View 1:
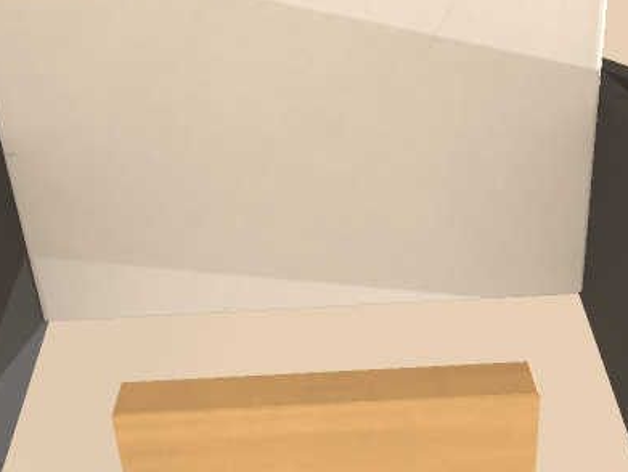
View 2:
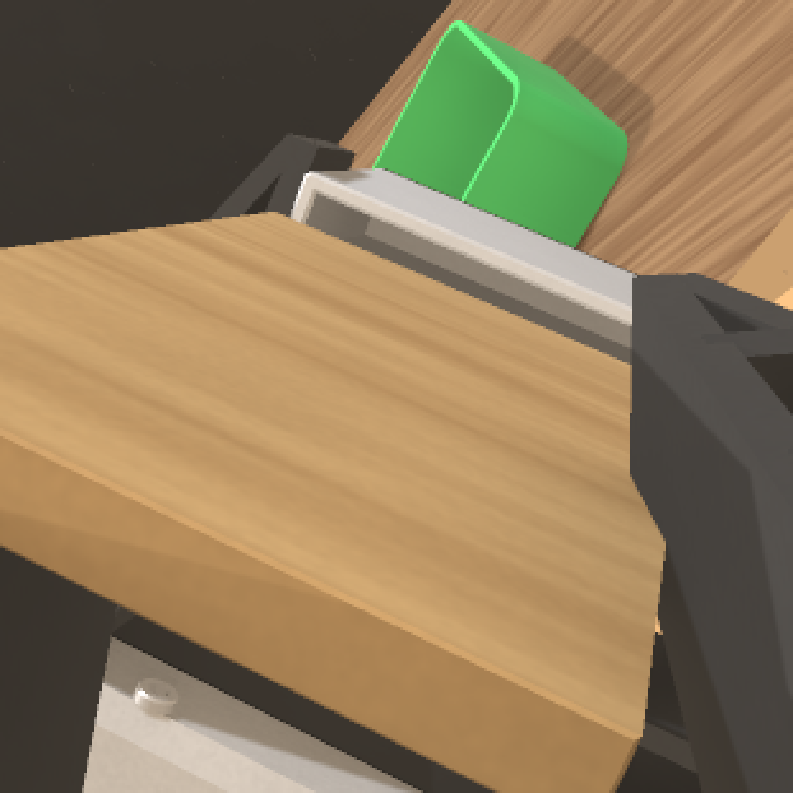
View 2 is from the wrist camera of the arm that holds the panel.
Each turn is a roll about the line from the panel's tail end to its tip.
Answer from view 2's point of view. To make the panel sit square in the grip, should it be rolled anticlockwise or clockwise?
Anticlockwise
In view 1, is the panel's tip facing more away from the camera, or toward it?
Toward
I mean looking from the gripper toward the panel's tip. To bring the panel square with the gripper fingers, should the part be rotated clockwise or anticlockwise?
Anticlockwise
